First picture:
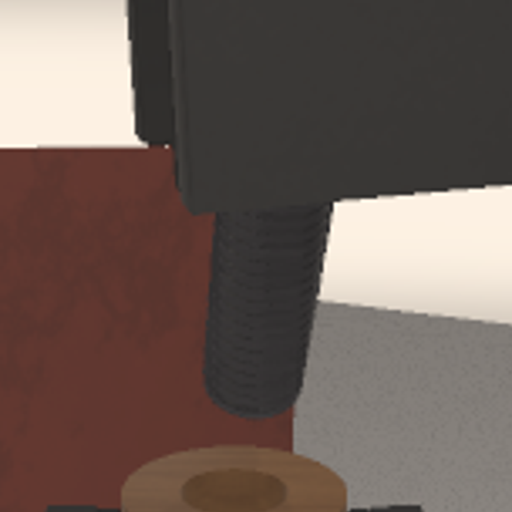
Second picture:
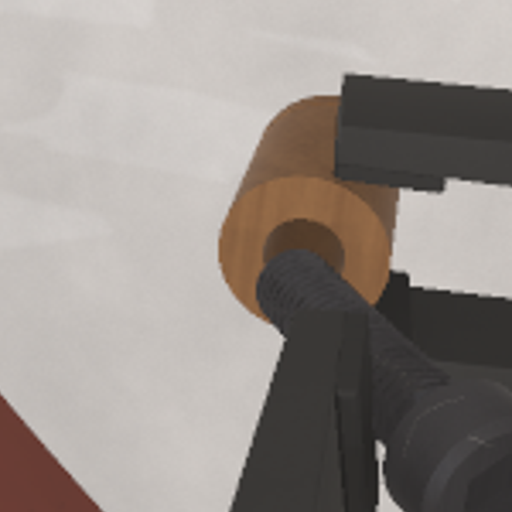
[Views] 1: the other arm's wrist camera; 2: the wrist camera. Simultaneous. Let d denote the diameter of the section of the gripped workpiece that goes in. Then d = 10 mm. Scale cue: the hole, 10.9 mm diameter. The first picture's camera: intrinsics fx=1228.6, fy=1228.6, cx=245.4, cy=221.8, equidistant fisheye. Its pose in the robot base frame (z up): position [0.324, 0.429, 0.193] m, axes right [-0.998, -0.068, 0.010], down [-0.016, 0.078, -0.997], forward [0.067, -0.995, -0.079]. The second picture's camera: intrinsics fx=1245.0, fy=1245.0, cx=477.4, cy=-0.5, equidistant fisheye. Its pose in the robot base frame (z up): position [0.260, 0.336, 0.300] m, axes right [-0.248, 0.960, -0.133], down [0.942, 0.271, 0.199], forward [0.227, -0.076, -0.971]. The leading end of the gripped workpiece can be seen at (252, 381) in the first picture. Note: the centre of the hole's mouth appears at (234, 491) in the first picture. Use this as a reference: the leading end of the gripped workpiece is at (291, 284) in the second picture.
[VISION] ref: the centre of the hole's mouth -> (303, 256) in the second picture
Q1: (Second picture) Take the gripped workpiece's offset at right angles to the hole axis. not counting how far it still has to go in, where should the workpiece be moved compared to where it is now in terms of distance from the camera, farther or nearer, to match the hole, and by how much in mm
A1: farther, 1.7 mm

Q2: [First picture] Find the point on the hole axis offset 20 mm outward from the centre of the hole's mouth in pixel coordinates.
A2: (233, 300)

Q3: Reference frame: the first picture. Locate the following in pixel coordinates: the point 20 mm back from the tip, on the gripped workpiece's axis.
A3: (270, 232)

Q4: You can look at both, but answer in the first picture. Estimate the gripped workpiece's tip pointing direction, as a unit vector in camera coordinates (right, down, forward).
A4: [-0.07, 0.73, 0.68]

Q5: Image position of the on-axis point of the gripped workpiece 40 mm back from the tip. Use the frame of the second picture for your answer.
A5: (458, 453)

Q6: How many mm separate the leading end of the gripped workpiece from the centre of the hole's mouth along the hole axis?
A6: 11.6 mm

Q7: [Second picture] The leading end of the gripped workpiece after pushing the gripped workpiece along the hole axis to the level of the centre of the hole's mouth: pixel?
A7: (302, 244)

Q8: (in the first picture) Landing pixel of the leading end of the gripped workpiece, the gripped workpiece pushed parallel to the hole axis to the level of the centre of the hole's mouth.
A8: (252, 489)

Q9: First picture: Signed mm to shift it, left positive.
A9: 1.8 mm
